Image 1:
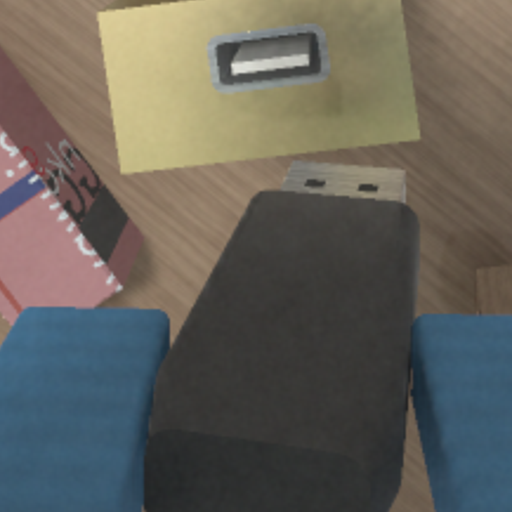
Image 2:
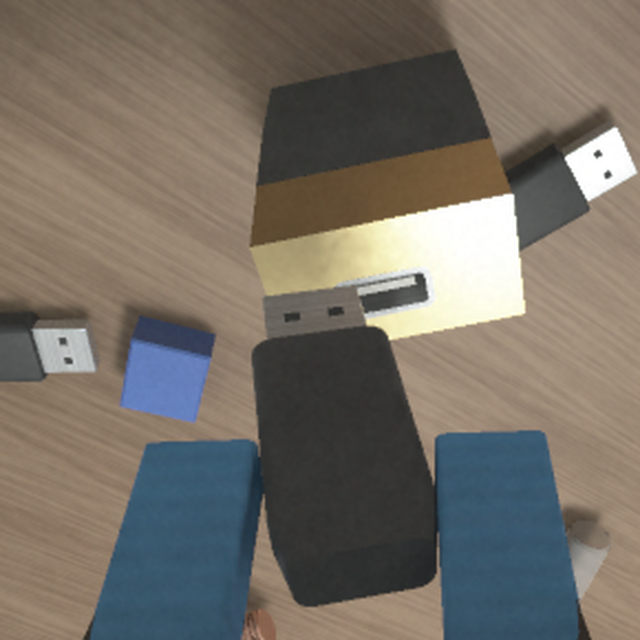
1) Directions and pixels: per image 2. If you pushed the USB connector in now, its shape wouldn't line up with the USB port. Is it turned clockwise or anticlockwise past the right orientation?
It's turned clockwise past it.

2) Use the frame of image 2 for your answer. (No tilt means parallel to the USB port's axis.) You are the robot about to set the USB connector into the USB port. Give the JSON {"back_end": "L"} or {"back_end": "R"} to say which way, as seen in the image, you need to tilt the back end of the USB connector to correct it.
{"back_end": "L"}

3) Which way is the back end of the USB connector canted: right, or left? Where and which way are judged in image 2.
It's canted right.

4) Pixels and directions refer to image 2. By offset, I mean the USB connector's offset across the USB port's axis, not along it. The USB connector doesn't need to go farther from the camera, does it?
Yes, it does.

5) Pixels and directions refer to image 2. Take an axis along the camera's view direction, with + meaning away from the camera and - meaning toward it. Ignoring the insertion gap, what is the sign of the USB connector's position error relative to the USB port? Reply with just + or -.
-

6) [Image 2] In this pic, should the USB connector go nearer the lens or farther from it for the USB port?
Farther

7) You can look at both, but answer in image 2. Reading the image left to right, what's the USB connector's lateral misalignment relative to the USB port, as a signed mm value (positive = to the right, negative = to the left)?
-10.3 mm

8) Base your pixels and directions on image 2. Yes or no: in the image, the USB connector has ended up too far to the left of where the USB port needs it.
Yes
